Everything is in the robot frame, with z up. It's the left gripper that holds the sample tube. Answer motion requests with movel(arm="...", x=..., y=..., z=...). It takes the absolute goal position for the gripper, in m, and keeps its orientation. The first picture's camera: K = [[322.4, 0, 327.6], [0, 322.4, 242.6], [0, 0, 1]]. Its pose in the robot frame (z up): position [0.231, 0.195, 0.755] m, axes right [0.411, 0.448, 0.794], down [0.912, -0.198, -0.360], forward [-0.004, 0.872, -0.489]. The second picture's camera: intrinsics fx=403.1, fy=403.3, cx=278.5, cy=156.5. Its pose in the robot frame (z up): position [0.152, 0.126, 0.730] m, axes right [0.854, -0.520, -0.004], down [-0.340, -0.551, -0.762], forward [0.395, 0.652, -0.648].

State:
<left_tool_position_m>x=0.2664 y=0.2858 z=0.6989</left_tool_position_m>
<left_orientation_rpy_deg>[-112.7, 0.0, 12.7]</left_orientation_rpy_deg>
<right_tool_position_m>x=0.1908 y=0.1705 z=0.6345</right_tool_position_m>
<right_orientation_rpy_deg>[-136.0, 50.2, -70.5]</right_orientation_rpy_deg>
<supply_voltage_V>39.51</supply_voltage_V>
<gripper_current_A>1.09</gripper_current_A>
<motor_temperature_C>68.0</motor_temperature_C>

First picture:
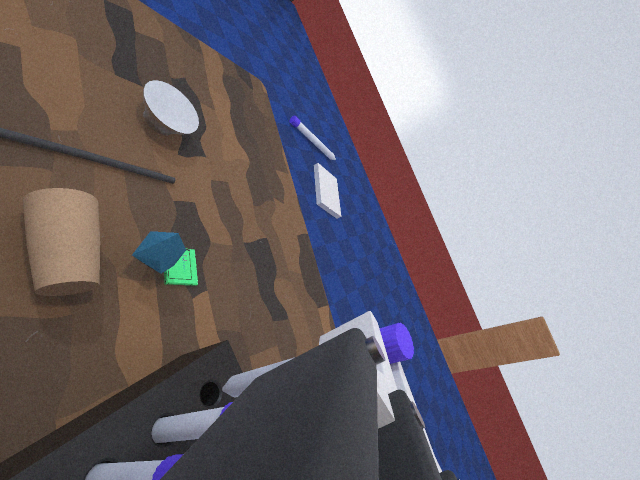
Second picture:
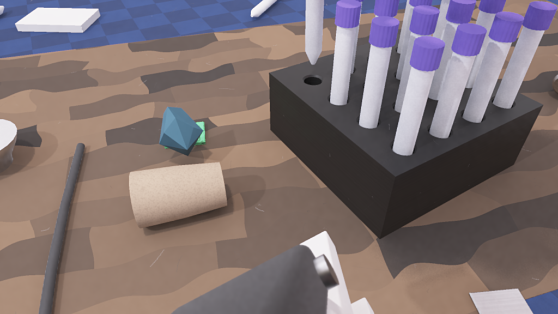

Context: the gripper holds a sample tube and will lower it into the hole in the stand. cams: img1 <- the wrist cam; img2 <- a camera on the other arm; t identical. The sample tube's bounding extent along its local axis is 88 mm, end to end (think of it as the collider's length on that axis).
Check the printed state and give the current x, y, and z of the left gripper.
x=0.2664 y=0.2858 z=0.6989
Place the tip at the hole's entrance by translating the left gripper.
movel(arm="left", x=0.2672, y=0.2862, z=0.6887)
